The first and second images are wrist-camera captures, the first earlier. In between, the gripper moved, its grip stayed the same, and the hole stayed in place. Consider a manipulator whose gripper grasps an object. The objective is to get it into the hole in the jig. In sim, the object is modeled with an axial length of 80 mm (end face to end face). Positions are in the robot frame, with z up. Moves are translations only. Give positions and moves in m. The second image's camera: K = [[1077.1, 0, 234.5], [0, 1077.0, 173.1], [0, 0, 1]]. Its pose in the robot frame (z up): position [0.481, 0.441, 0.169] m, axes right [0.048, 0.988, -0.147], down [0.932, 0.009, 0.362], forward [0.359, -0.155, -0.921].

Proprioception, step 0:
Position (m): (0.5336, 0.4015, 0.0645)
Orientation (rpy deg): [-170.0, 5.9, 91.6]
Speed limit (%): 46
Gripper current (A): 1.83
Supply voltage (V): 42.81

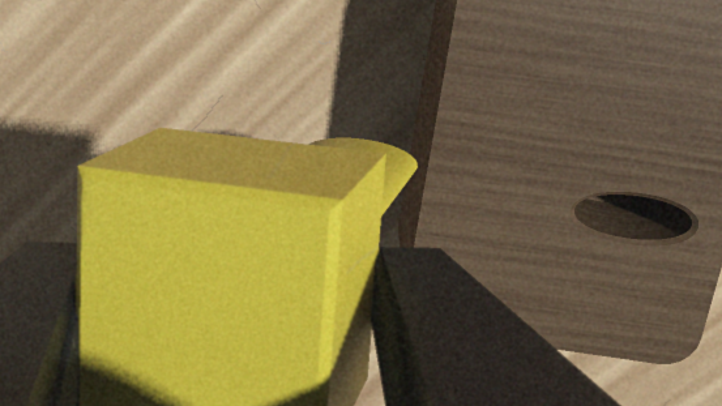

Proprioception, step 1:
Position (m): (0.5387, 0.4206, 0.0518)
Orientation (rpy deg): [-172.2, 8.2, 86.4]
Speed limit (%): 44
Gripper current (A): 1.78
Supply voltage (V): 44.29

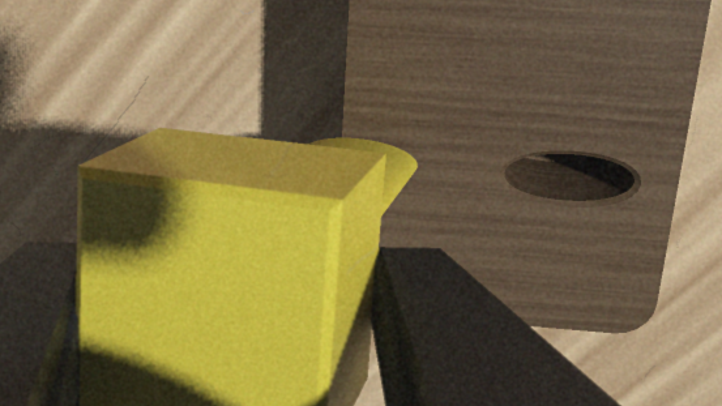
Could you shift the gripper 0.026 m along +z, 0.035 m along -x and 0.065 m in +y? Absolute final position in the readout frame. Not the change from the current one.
(0.5037, 0.4856, 0.0778)

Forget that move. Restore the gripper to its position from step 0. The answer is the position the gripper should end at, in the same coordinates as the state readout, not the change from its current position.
(0.5336, 0.4015, 0.0645)

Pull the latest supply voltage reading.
44.29 V
